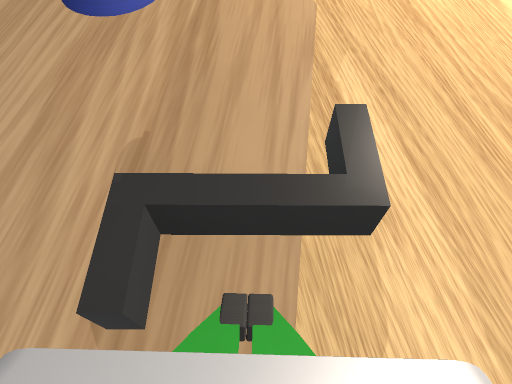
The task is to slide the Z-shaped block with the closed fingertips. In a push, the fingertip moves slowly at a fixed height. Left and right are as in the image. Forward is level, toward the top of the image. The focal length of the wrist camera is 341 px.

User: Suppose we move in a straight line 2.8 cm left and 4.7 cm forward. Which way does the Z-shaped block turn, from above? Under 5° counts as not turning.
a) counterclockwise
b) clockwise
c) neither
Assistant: b
